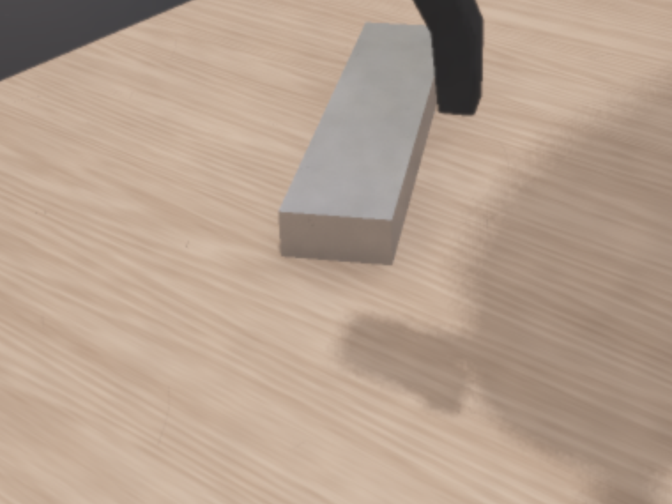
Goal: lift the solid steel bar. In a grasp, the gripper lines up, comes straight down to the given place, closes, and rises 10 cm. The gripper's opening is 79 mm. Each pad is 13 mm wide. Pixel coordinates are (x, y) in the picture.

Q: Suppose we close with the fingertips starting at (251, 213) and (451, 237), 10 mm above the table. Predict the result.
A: It swings in the fingers, since they grip too far from its center of mass.
